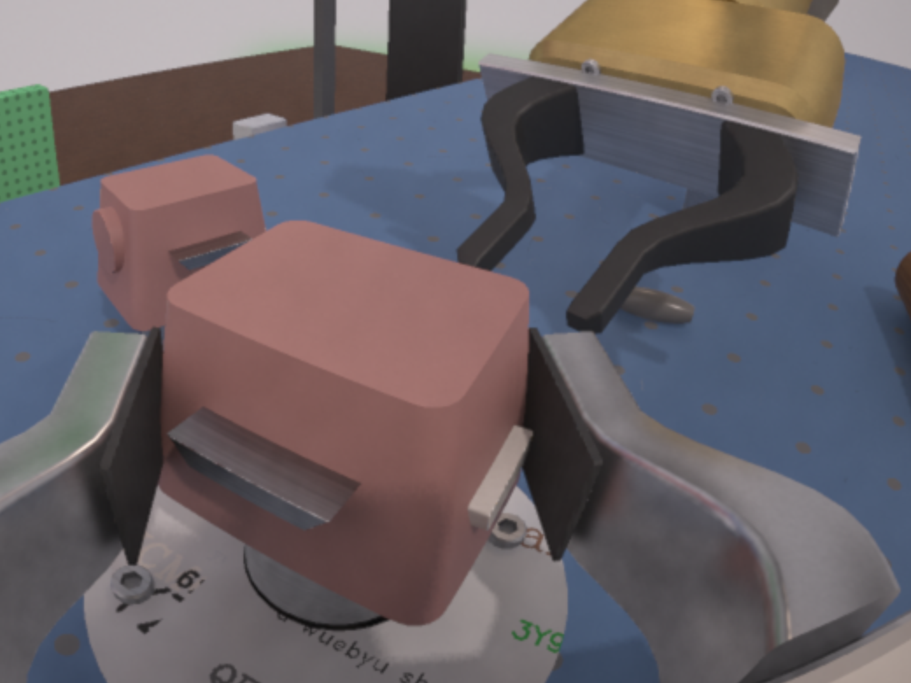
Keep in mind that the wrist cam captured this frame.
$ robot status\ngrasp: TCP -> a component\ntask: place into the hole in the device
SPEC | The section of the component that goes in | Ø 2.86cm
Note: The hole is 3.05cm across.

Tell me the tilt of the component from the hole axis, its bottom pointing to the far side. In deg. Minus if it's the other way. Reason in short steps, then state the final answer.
If it were straight, the component would be seen about 36° from end-on
It's seen about 36° from end-on
Its top leans 36 - 36 = 0°
Answer: 0
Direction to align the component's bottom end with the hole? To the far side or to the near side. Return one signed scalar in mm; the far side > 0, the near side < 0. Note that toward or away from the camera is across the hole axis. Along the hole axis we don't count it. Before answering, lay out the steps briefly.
Bottom at (336, 553), hole at (339, 551)
Gap along the axis ≈ 0.5 mm
Pushed straight in, it lands at (336, 554)
Its miss has a component of 3.5 px to the near side
Scale that way ≈ 4.85 px/mm
Offset = 3.5 / 4.85 = 0.7 mm
Answer: 0.7
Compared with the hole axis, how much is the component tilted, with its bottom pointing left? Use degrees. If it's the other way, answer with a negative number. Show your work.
Bottom at (336, 553)
30 mm back along its center line: (345, 419)
If it were straight, that would be at (345, 419)
The difference has a component of 0.4 px left
At about 7.78 px/mm, that's 0.4 / 7.78 = 0.1 mm
Its top leans asin(0.1 / 30) = 0° that way
Answer: 0
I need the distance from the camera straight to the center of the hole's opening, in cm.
10.8 cm
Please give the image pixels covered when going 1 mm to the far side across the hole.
4.8
